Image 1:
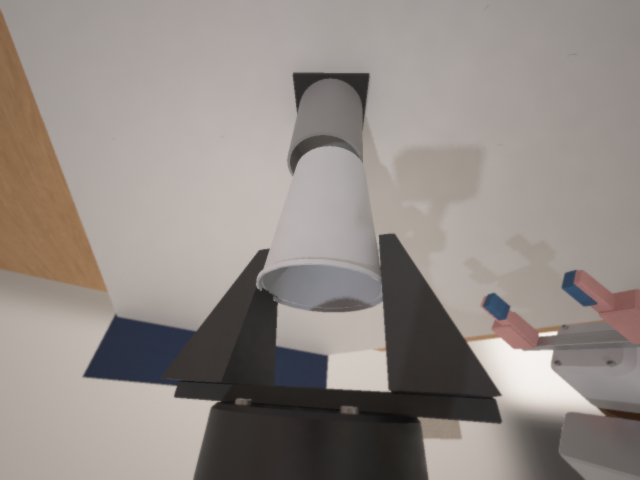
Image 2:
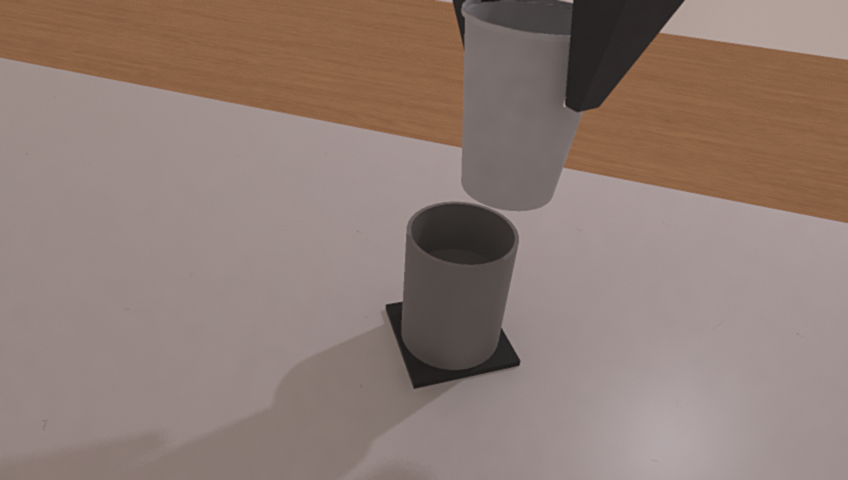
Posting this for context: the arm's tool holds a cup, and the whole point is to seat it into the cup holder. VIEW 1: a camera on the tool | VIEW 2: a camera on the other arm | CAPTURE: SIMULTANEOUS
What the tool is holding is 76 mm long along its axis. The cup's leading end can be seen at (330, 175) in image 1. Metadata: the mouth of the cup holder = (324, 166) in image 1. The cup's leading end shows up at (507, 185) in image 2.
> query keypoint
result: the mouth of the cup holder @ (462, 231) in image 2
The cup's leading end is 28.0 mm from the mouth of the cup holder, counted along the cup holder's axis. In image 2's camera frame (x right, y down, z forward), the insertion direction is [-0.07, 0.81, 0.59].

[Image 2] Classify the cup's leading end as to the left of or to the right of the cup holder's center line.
Right
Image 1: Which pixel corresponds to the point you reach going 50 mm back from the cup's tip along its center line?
(324, 244)
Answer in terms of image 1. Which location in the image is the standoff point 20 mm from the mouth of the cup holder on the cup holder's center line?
(322, 185)
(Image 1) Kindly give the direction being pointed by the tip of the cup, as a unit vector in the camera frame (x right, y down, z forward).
[0.08, -0.84, 0.54]
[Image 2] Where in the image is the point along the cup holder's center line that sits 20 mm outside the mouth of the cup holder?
(467, 197)
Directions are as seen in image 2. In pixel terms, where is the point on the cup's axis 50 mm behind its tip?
(526, 80)
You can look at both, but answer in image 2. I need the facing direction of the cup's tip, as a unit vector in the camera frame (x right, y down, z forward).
[-0.08, 0.80, 0.59]
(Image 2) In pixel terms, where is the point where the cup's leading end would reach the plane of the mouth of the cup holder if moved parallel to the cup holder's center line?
(498, 234)
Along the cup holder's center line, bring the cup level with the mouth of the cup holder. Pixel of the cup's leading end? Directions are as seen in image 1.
(332, 147)
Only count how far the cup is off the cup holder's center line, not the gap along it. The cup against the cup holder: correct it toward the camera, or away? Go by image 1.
away
